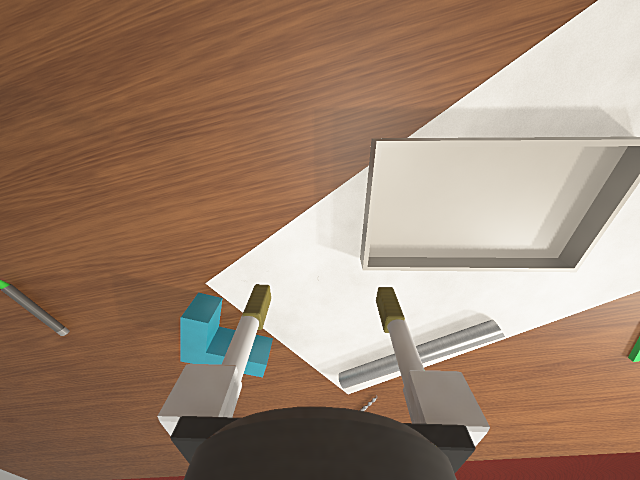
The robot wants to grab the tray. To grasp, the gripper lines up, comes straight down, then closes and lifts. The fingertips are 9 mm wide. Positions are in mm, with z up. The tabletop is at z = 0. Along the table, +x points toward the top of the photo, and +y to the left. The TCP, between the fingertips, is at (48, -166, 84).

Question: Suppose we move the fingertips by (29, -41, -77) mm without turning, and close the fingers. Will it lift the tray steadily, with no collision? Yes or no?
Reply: Yes

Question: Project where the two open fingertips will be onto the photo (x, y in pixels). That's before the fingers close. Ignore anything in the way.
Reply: (336, 201) and (412, 202)
